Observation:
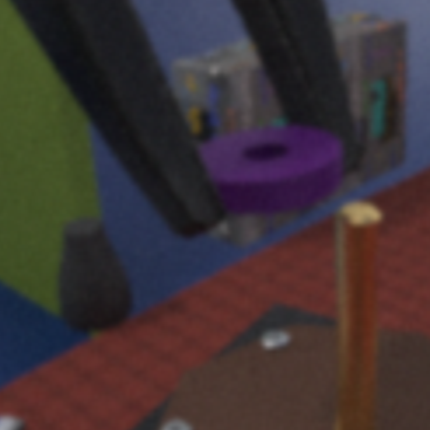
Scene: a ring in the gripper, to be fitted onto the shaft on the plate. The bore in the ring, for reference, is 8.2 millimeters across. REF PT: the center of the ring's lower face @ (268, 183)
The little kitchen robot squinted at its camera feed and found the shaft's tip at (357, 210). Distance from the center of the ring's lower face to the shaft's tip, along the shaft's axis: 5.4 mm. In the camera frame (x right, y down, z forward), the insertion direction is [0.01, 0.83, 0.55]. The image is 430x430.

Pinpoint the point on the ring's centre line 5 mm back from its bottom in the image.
(265, 157)

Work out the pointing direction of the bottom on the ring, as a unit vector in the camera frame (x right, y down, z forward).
[0.06, 0.82, 0.56]

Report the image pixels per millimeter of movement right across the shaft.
5.6

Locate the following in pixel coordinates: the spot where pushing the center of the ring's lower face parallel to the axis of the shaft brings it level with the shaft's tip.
(270, 211)

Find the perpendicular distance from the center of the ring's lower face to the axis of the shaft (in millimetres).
15.5 mm
